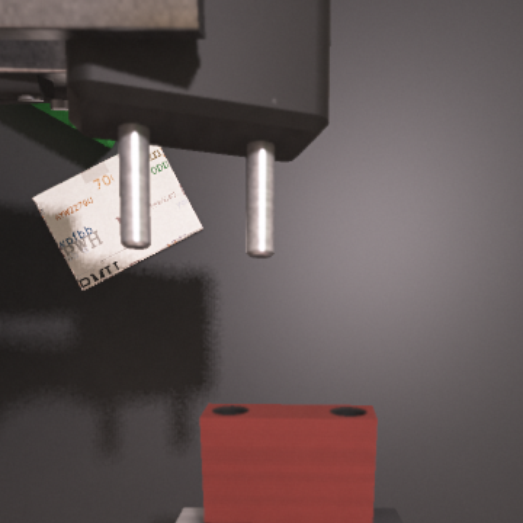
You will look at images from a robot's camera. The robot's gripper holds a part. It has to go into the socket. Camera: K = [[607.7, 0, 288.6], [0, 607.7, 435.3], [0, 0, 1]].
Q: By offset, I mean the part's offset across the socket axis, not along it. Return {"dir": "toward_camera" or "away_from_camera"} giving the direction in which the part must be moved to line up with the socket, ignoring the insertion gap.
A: {"dir": "toward_camera"}
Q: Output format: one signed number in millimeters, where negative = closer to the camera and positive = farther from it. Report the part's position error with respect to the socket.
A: 3.0
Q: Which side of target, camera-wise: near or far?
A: Far.
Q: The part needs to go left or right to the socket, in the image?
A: Right
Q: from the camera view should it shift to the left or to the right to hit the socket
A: to the right
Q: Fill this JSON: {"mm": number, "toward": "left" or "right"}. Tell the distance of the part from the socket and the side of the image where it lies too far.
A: {"mm": 13.4, "toward": "left"}
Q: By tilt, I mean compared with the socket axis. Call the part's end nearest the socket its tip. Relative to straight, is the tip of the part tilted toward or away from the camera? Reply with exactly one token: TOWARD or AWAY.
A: TOWARD
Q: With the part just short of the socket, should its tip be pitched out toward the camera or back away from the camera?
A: Back away from the camera
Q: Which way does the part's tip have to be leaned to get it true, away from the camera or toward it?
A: Away
